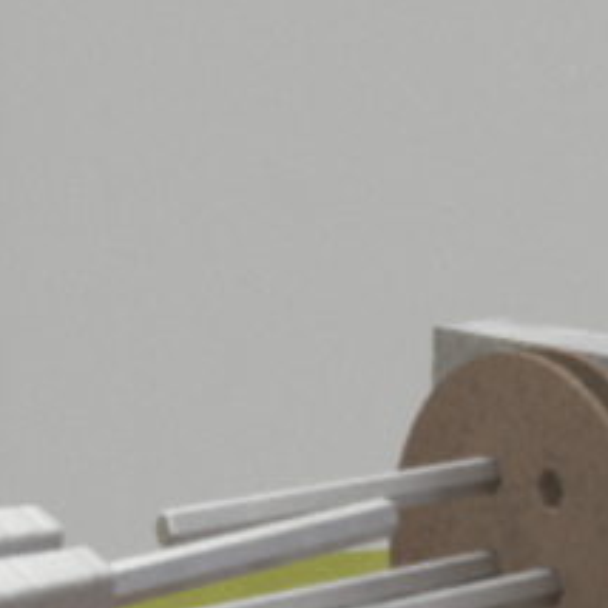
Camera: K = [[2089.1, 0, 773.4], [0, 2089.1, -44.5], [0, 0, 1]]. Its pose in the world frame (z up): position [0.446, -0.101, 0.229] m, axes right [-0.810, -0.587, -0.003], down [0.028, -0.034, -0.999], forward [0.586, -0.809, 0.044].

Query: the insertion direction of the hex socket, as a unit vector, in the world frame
[-0.18, -0.98, 0.00]
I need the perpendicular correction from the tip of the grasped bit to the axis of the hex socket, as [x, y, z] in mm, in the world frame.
[0.6, -0.1, -0.4]
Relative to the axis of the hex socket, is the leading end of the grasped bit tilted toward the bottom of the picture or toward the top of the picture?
up
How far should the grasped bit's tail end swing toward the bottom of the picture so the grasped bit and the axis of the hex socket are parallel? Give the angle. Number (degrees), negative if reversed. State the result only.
-3
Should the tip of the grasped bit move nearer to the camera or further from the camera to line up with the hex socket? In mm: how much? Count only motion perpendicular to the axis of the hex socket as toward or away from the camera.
further, 1 mm
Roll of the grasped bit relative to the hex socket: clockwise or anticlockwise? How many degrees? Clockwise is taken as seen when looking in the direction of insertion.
Unclear from this view: probably between 16° clockwise and 14° anticlockwise. I'd look again from closer, or from another side.
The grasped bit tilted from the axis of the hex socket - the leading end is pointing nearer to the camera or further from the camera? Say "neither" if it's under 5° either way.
neither
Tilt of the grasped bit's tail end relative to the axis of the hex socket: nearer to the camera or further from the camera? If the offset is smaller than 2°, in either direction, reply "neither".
nearer
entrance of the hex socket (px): (549, 489)
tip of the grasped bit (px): (388, 516)
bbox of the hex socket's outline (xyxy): [536, 469, 561, 509]
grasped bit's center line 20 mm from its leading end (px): (265, 548)
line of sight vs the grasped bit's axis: 54°
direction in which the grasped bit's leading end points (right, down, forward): [0.67, 0.00, 0.74]
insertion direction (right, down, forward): [0.73, 0.03, 0.69]
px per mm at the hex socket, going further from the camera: 4.1
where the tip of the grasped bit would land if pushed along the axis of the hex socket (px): (551, 487)
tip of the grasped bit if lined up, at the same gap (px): (386, 519)
